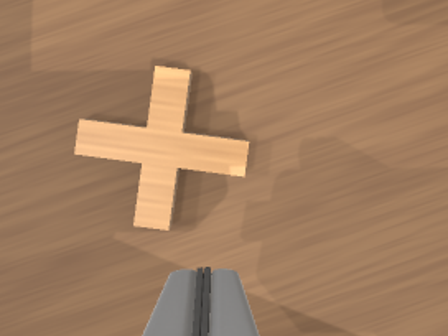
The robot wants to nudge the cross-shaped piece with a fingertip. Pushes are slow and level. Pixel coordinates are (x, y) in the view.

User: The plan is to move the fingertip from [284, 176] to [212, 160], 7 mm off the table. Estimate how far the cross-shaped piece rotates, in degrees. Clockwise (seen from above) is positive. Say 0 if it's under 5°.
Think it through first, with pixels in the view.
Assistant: In the view, it goes mostly left.
The center of mass is at [163, 147].
The push's line passes through the center of mass.
Pushing left, through the center of mass, slides it with almost no turn.
Answer: 0
